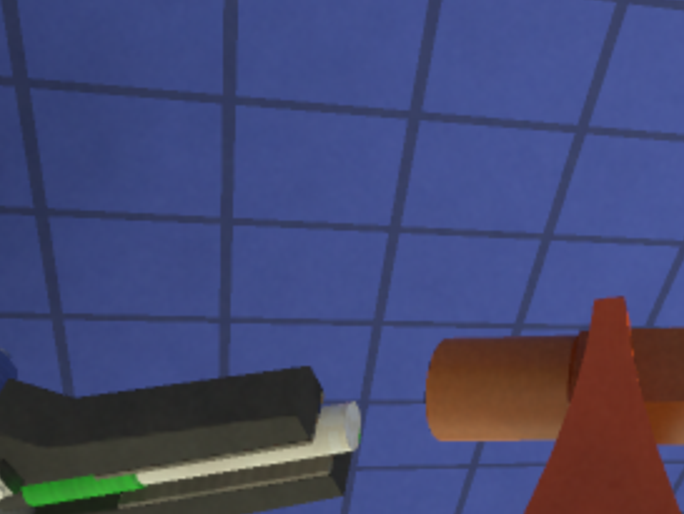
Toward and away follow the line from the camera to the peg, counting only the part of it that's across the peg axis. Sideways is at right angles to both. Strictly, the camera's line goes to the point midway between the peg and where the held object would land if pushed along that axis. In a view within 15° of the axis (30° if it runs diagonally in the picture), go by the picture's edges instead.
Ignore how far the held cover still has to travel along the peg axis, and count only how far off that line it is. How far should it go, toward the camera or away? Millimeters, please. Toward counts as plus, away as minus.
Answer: -34 mm
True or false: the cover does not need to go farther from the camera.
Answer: False
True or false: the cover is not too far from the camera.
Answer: True
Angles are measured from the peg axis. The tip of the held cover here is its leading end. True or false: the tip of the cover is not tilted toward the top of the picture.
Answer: False
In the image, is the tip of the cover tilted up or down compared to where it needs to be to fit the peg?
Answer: up
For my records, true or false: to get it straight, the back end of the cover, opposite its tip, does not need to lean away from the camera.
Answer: False
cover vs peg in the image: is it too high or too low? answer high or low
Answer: high
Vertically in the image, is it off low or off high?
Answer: High
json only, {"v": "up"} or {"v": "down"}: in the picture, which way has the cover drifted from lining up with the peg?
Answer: {"v": "up"}
